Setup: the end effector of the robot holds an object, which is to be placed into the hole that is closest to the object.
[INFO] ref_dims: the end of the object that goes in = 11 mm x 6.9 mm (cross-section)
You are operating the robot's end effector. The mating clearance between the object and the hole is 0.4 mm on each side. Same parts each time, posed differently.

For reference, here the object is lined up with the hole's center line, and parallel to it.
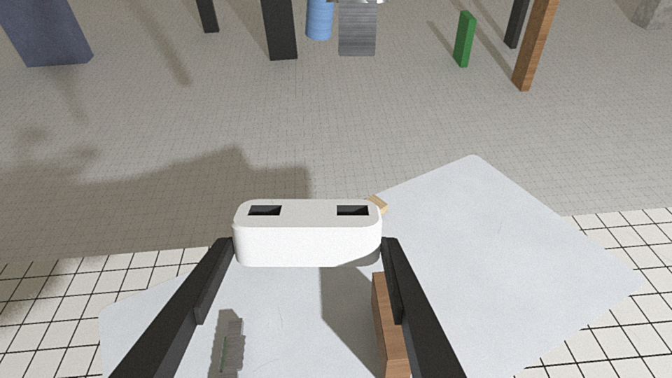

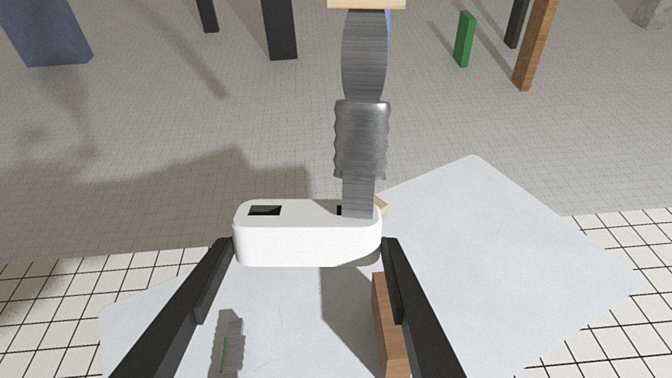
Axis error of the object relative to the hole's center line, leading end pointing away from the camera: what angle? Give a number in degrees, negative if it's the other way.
-2.2
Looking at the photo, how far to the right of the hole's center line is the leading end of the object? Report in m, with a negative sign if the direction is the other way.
0.002
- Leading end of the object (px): [357, 213]
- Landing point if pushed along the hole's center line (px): [357, 216]

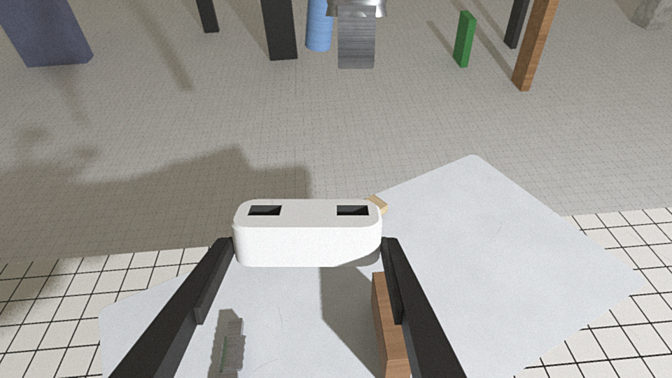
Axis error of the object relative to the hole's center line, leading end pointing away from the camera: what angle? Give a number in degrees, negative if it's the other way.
-0.1
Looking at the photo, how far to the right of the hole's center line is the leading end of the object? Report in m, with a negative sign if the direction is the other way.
0.000
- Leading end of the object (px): [355, 67]
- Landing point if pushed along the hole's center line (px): [352, 210]

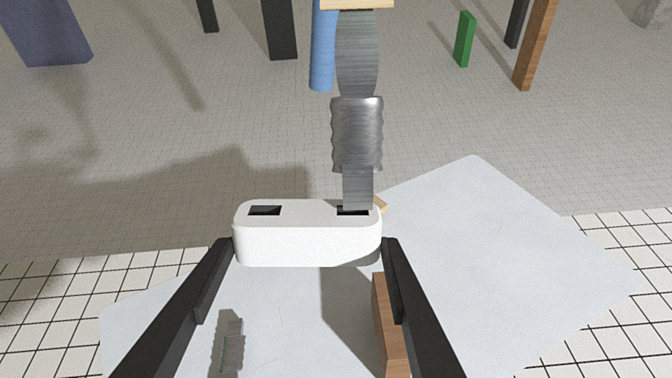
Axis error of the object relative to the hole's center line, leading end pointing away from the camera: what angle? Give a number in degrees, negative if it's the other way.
-3.1
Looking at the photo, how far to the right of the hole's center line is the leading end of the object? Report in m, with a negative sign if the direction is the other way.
0.002
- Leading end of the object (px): [357, 206]
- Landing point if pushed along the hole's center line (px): [357, 208]

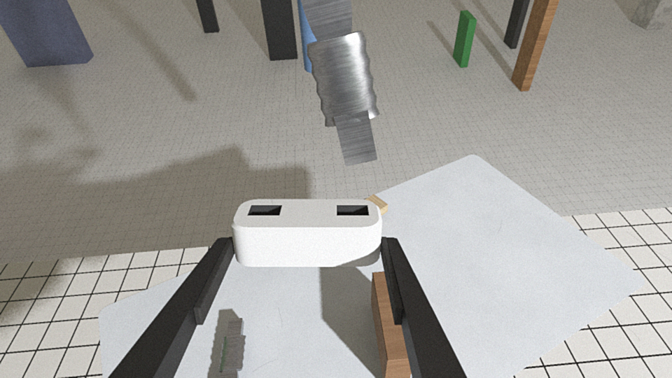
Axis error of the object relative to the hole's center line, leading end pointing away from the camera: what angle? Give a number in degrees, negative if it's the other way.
1.6
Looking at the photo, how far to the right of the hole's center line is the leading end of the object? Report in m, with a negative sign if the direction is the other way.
0.002
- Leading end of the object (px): [360, 159]
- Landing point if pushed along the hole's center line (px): [359, 212]

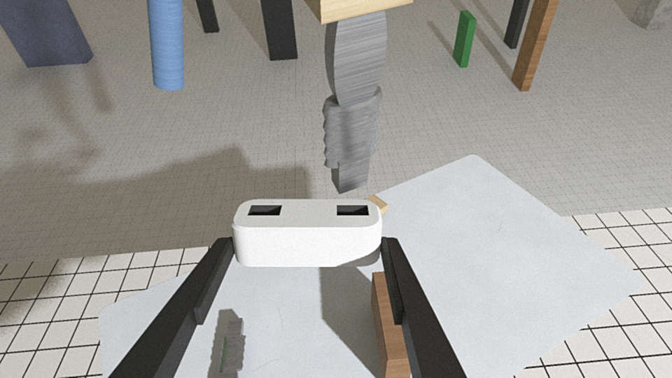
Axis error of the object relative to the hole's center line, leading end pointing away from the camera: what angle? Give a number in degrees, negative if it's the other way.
27.6
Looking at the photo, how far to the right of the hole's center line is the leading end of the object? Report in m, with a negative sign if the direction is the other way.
-0.001
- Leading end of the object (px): [349, 182]
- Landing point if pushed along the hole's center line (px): [348, 209]
